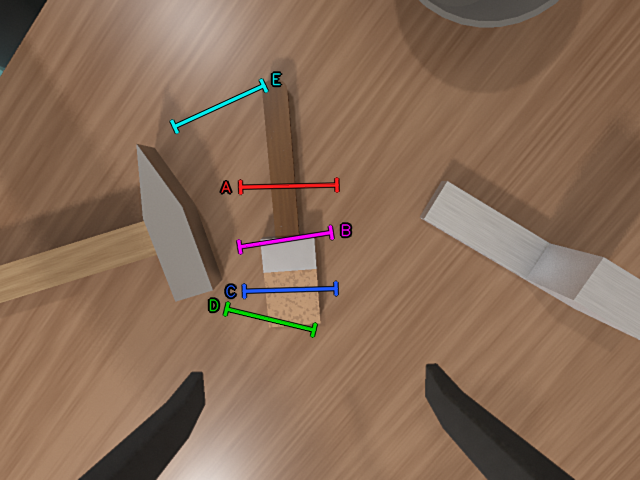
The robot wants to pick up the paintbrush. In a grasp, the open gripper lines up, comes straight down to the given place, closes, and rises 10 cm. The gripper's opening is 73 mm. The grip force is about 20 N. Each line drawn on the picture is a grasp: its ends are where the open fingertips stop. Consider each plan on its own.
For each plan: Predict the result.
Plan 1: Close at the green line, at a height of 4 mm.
A finger catches its edge, and pushes it aside.
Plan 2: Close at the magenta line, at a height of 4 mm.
It's held firmly, and lifts cleanly.
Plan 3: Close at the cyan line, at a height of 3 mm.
A finger hits the paintbrush on the way in.
